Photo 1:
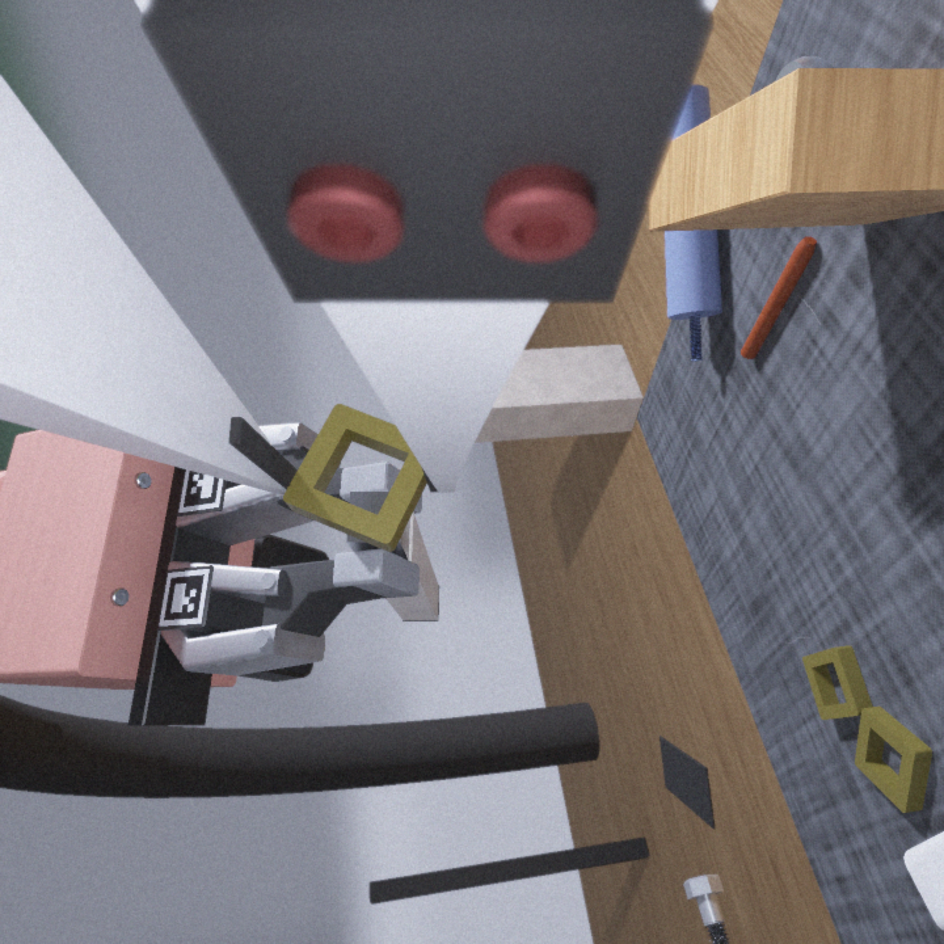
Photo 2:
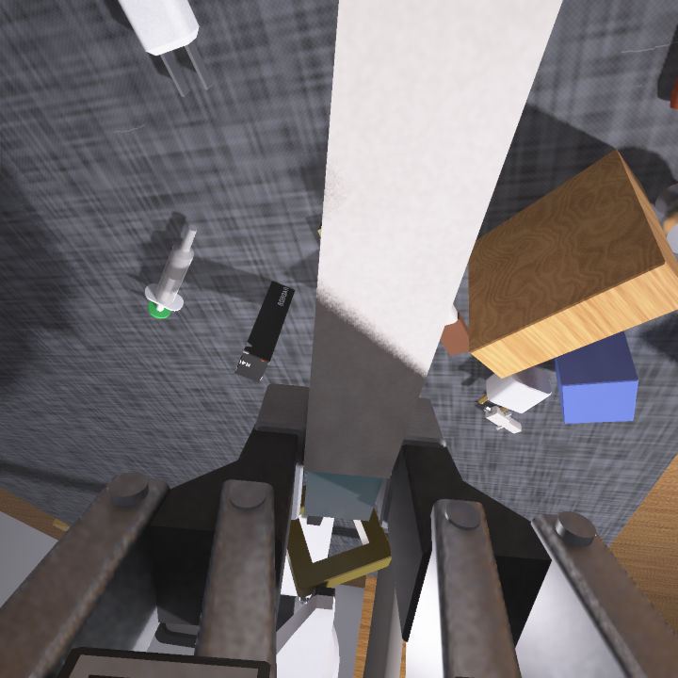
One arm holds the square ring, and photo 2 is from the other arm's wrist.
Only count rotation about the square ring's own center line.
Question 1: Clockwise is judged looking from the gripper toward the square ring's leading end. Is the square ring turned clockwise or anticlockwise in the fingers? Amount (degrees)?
clockwise, 23°
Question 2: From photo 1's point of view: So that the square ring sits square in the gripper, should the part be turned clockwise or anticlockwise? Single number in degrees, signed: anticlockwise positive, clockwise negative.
23
